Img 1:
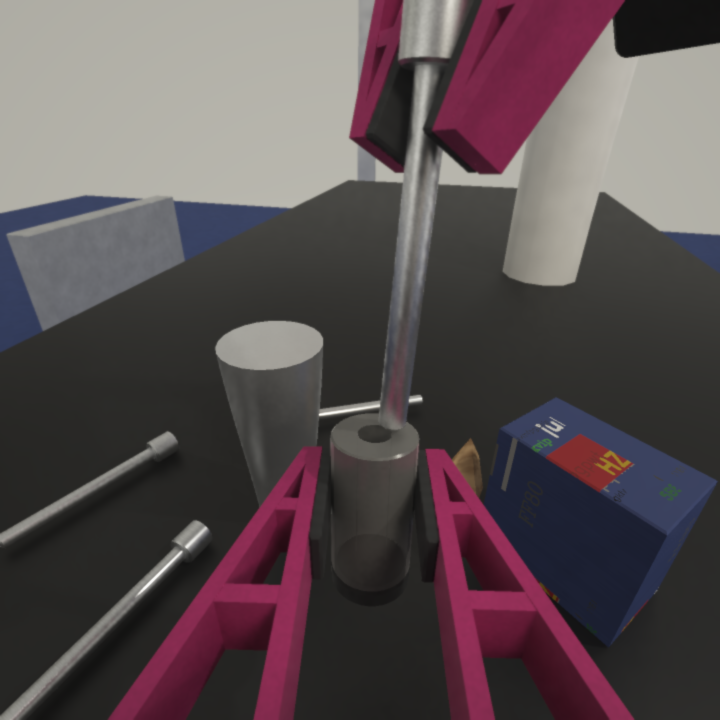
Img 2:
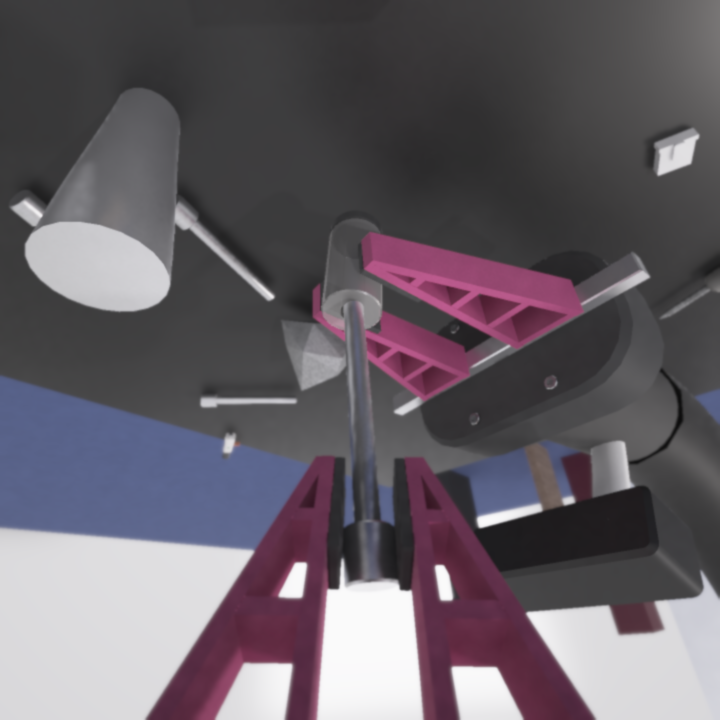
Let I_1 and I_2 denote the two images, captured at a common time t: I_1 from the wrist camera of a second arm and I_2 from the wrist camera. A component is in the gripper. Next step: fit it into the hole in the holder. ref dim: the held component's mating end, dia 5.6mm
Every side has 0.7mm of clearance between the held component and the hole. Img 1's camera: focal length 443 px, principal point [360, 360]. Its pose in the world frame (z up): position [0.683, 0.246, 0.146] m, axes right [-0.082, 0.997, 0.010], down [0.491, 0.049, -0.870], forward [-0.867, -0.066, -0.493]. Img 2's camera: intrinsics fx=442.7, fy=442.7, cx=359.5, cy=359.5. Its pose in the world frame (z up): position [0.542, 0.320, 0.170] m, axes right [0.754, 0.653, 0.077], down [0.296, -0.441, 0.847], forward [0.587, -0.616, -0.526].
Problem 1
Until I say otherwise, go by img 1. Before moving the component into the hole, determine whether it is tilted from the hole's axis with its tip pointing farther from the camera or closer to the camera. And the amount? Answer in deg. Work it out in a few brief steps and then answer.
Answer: If it were straight, the component would be seen about 60° from end-on
It's seen about 56° from end-on
Its back end leans 60 - 56 = 4° closer to the camera, so its tip points farther from the camera
Final answer: farther, 4°

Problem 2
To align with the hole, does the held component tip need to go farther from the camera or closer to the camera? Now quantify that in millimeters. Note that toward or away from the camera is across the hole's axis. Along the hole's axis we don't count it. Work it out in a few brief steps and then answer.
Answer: Img 1: tip at [391, 425], hole at [374, 433]
Img 2: tip at [353, 305], hole at [351, 312]
Let g be the gap along the axis, d the offset away from img 1's camera, and s the offset to the right in img 1
s ≈ 3.3 mm
In img 1 it looks 1.9 mm out along the axis: 0.86 g + 0.51 d - 0.01 s = 1.9
In img 2 it looks -2.0 mm out along the axis: 0.73 g - 0.41 d - 0.54 s = -2.0
Solving: g = 0.9 mm, d = 2.2 mm
Final answer: closer, 2.2 mm

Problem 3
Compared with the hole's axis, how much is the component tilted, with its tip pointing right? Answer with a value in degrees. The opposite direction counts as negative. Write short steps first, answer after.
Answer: Tip at [391, 425]
50 mm back along its center line: [423, 157]
If it were straight, that would be at [404, 157]
The difference has a component of 17.9 px right
At about 6.28 px/mm, that's 17.9 / 6.28 = 2.9 mm
Its back end leans asin(2.9 / 50) = 3° that way, so its tip points left
Final answer: -3

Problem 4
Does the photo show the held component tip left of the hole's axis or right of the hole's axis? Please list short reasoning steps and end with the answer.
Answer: Tip at [391, 425], hole at [374, 433]
Gap along the axis ≈ 1.0 mm
Pushed straight in, it lands at [391, 429]
Its miss has a component of 16.4 px right
Scale that way ≈ 4.91 px/mm
Offset = 16.4 / 4.91 = 3.3 mm
Final answer: right

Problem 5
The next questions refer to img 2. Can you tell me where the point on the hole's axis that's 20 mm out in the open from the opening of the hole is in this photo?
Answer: [348, 367]

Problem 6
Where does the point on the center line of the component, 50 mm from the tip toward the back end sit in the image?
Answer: [364, 471]

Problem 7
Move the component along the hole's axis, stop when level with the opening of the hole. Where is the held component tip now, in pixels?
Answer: [353, 303]

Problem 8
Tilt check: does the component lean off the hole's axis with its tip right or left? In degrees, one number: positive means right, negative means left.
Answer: -5

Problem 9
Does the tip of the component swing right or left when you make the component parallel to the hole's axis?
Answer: right

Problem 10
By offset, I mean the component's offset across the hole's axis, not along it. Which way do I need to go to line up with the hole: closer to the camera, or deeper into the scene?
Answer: Deeper into the scene.

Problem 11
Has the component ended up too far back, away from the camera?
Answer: No
